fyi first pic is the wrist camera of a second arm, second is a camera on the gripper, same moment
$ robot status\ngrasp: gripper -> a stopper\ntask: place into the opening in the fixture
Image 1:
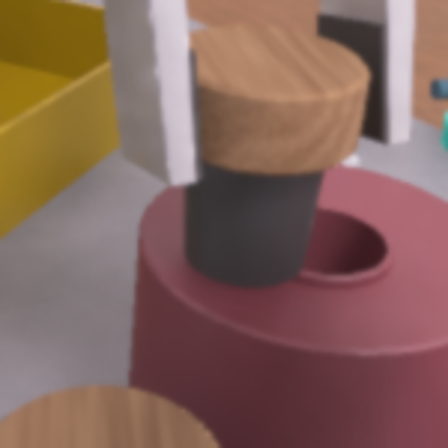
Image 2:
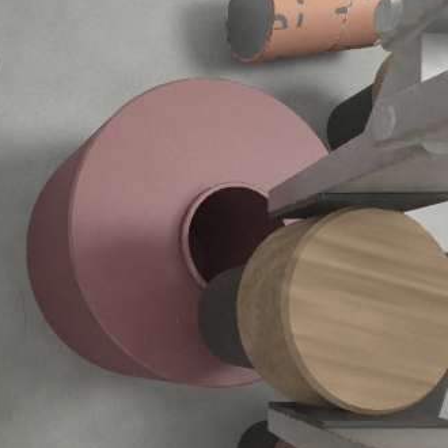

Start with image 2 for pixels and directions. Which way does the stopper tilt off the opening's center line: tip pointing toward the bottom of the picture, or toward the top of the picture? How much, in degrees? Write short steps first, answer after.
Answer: Tip at (242, 317)
30 mm back along its center line: (325, 311)
If it were straight, that would be at (325, 312)
The difference has a component of 0.7 px toward the top of the picture
At about 4.83 px/mm, that's 0.7 / 4.83 = 0.1 mm
Its rear end leans asin(0.1 / 30) = 0° that way
=> 0 degrees
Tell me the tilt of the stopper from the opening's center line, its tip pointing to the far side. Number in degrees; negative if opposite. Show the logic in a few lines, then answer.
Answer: If it were straight, the stopper would be seen about 32° from end-on
It's seen about 33° from end-on
Its rear end leans 33 - 32 = 1° to the far side, so its tip points to the near side
=> -1
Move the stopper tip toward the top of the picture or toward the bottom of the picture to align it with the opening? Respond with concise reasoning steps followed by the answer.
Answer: Tip at (242, 317), opening at (238, 241)
Gap along the axis ≈ 0.2 mm
Pushed straight in, it lands at (241, 317)
Its miss has a component of 75.3 px toward the bottom of the picture
Scale that way ≈ 3.91 px/mm
Offset = 75.3 / 3.91 = 19.3 mm
=> Up
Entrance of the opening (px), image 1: (321, 239)
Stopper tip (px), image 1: (243, 254)
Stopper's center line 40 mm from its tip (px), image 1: (265, 75)
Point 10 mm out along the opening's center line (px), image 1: (327, 198)
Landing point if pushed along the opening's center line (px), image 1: (243, 255)
